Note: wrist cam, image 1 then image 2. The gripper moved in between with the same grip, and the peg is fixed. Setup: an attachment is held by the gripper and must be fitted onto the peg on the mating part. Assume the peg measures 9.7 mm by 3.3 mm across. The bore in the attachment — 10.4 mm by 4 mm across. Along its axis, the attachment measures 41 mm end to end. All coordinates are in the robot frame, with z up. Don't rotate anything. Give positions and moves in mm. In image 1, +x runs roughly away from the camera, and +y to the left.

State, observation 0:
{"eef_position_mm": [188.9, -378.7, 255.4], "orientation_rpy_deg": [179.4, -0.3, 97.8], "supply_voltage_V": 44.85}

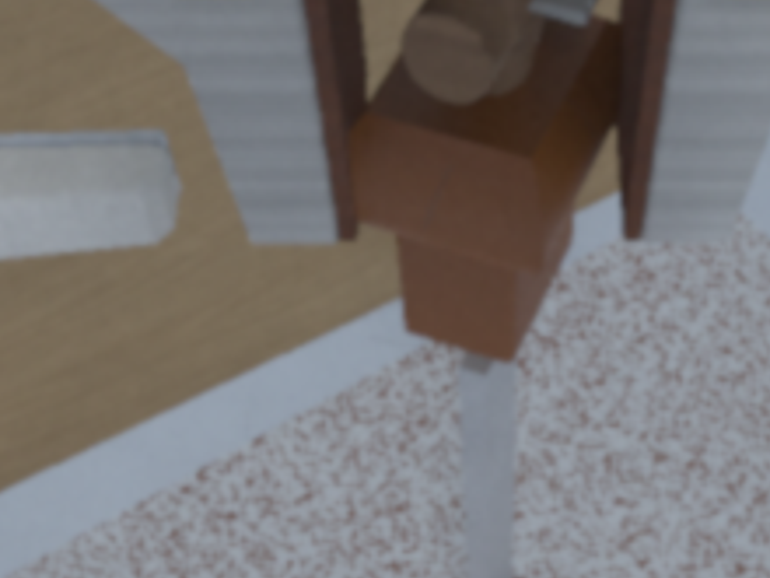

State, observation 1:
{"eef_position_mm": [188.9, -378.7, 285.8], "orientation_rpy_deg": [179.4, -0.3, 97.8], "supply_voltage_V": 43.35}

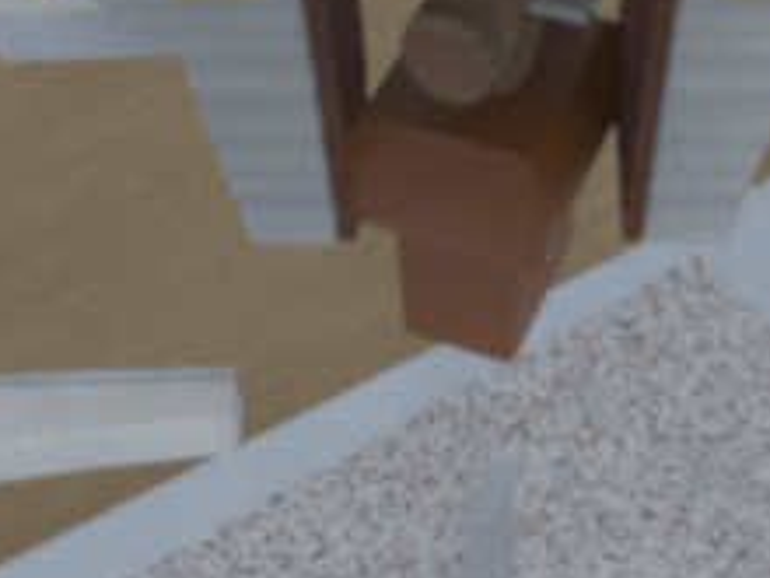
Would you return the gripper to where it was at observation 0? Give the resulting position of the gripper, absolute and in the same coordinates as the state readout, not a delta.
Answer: [188.9, -378.7, 255.4]
